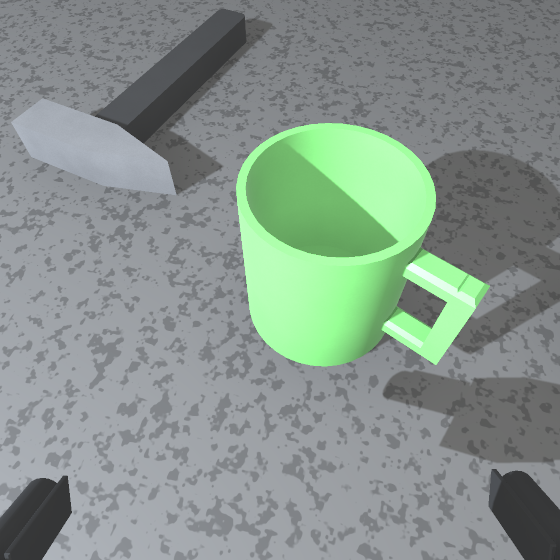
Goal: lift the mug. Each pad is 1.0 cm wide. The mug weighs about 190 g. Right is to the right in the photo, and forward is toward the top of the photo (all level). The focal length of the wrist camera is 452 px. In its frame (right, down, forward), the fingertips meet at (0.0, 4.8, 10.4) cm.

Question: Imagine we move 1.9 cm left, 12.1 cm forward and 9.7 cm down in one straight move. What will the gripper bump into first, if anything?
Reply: The mug

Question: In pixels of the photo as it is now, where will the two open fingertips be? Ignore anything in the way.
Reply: (160, 285) and (333, 283)
